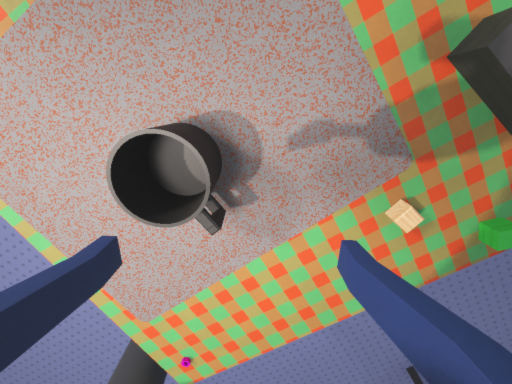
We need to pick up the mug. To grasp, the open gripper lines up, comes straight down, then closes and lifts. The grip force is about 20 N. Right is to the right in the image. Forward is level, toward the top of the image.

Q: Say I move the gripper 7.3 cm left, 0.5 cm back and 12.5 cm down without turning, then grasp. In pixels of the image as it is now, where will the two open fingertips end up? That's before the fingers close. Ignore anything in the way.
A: (114, 181) and (220, 183)

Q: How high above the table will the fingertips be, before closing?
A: 4.6 cm

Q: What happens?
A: It's held firmly, and lifts cleanly.

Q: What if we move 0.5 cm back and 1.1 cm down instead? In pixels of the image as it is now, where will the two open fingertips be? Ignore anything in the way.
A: (134, 246) and (331, 250)

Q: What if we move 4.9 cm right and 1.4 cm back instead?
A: (227, 274) and (435, 278)

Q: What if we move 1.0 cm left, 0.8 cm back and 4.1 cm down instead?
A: (141, 225) and (301, 228)

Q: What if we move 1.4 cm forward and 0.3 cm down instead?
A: (117, 220) and (340, 224)

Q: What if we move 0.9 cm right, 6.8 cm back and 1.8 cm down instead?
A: (170, 325) and (331, 327)

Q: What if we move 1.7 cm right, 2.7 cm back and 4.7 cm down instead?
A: (187, 245) and (335, 248)

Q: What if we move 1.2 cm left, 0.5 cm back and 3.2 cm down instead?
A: (129, 227) and (300, 230)

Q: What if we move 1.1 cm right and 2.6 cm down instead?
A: (163, 224) and (342, 227)
